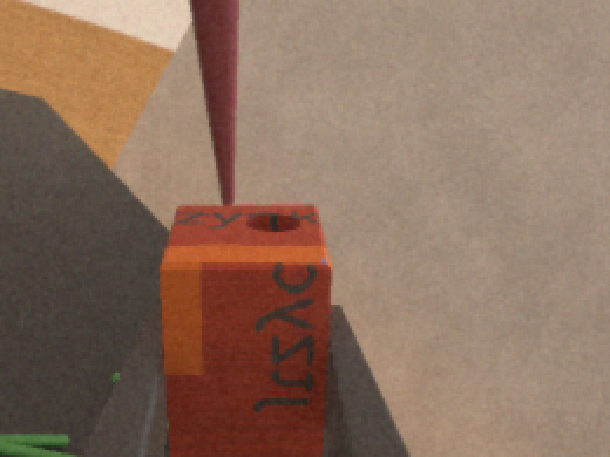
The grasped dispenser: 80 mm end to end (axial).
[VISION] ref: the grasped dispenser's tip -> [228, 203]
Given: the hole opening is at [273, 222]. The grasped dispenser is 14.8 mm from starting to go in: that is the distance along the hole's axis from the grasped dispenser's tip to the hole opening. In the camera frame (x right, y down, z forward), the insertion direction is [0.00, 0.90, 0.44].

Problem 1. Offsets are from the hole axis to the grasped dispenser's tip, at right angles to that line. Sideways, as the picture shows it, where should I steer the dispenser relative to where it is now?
Further right
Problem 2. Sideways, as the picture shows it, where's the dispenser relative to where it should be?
Too far left
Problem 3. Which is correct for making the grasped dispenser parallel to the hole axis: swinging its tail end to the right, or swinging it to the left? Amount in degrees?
right, 3 deg
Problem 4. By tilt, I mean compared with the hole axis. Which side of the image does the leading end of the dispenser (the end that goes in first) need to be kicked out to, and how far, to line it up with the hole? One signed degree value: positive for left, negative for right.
3°
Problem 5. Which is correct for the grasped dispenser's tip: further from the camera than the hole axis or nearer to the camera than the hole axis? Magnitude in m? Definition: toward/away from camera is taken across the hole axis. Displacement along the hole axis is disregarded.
nearer, 0.0349 m
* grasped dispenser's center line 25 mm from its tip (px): [217, 44]
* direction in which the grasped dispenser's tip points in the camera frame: [0.06, 0.90, 0.43]
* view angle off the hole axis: 72 deg
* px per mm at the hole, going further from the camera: 1.6
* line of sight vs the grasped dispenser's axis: 74 deg
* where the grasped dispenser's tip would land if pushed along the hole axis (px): [228, 290]
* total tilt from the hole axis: 3 deg
